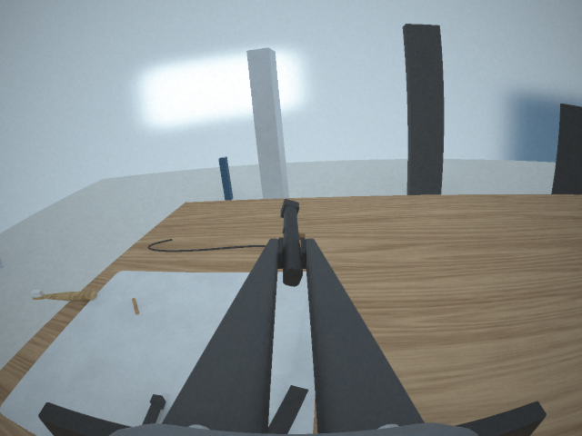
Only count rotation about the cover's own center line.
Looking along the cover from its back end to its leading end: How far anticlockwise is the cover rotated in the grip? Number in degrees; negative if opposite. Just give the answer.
-17
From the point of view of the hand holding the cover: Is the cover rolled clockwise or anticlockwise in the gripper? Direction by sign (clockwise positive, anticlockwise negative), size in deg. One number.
17
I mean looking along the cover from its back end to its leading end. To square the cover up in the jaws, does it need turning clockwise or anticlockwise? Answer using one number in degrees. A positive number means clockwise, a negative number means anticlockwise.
-17
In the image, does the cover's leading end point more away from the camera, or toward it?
away
